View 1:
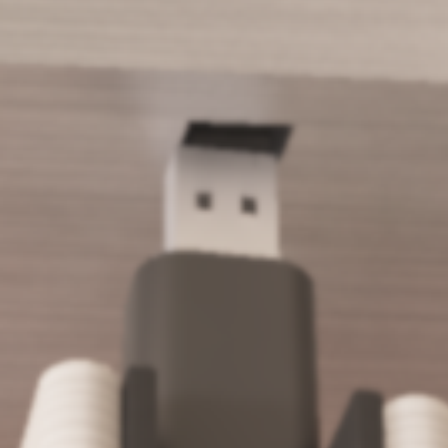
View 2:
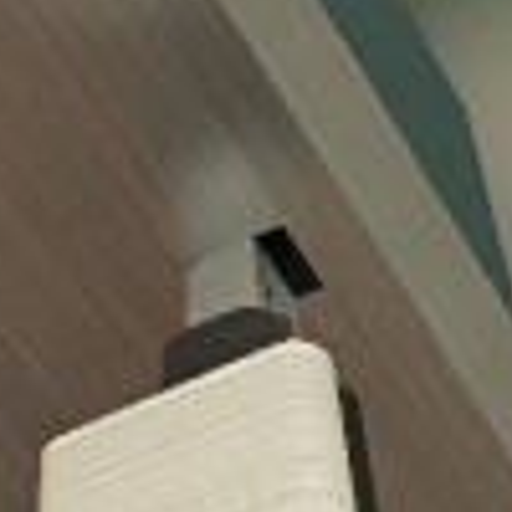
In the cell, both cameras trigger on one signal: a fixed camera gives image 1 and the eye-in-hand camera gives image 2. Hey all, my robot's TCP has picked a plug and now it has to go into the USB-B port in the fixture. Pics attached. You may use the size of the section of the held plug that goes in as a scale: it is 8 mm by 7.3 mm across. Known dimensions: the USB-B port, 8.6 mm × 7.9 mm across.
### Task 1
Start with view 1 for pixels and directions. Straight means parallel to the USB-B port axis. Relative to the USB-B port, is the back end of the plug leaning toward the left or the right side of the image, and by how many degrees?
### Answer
Toward the left side, 4 degrees
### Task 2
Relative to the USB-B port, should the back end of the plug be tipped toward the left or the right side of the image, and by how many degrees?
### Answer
Toward the right side, 4 degrees
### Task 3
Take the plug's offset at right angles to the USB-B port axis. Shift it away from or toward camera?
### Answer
Toward
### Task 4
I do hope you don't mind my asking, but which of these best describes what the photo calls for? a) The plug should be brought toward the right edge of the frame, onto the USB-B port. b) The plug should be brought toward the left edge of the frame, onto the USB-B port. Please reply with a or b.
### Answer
a
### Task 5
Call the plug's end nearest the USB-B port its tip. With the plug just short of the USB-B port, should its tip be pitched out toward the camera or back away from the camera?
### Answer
Out toward the camera
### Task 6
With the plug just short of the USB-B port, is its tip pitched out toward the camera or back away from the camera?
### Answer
Back away from the camera
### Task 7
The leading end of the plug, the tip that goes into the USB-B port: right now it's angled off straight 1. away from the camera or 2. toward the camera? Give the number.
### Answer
1
